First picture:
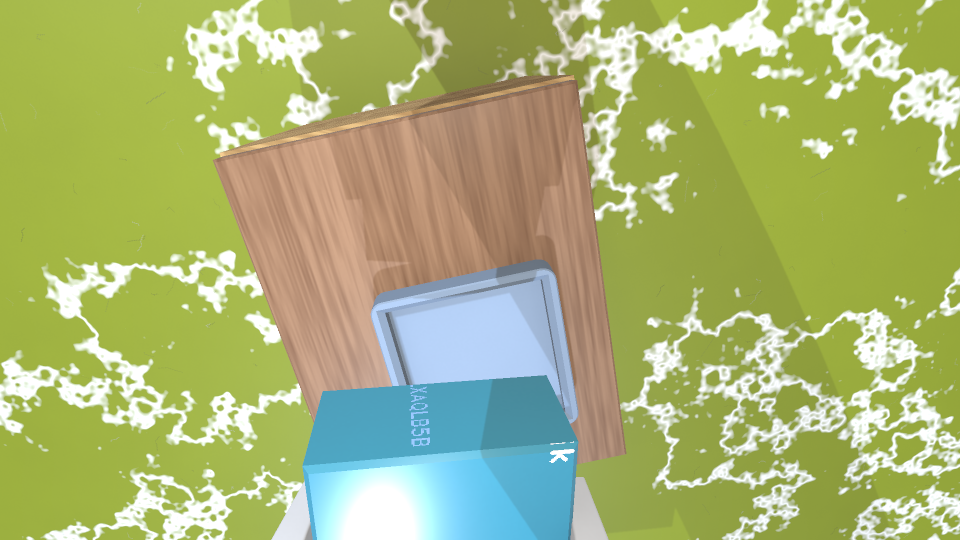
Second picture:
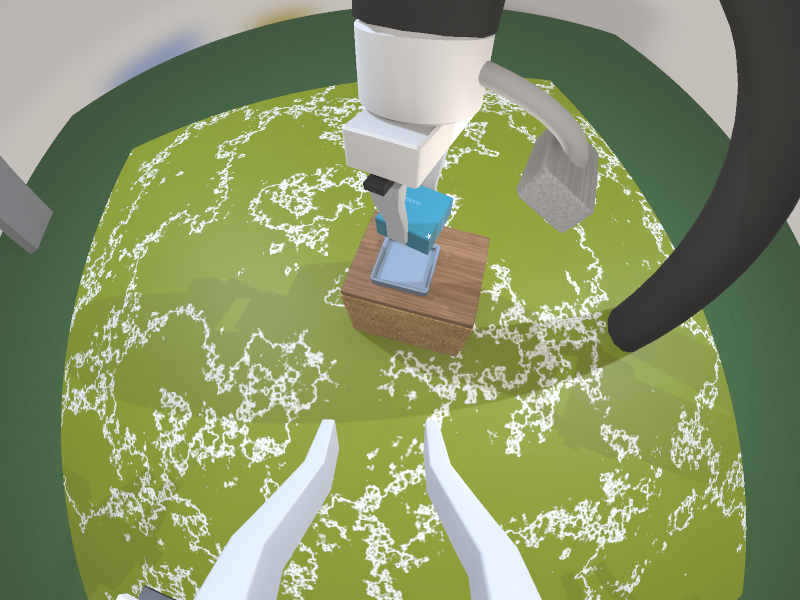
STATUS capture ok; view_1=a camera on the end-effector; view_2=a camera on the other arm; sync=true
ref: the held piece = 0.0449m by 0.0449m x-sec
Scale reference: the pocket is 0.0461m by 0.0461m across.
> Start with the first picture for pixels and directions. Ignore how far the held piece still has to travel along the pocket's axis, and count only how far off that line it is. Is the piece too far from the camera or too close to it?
Too close to the camera, by 2 mm.
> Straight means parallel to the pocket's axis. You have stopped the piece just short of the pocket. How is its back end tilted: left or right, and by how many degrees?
Right, 4°
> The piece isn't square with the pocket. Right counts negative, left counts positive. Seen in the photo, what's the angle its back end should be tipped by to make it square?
4°
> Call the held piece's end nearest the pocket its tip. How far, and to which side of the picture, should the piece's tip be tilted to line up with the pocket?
4° to the right
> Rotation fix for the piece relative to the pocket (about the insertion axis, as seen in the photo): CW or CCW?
CCW
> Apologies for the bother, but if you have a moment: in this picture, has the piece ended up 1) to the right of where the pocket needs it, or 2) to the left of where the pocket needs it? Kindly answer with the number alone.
2
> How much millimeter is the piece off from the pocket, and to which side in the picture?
11 mm to the left
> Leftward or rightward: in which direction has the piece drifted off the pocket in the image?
Leftward
